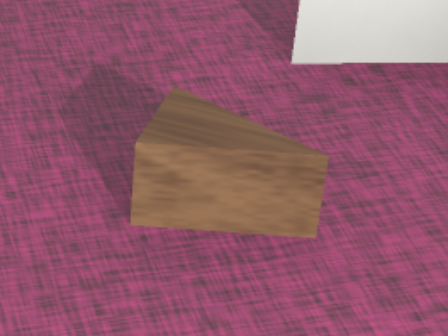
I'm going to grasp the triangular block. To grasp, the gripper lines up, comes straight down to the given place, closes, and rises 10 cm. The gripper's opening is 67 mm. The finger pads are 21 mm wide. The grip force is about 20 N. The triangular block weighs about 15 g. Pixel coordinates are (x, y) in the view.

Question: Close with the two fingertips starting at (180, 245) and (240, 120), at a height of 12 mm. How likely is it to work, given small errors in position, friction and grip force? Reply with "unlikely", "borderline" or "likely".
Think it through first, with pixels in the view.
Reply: Way in: clear.
The fingers overlap it by 17 mm from their tips.
Width at the pads: 27 mm
Once gripped, the pads press on it about 20° from head-on.
Weight: about 15 g
Center of mass: (207, 168), 2 mm horizontally from the middle of where it's gripped
The pads can hold that.
Answer: likely
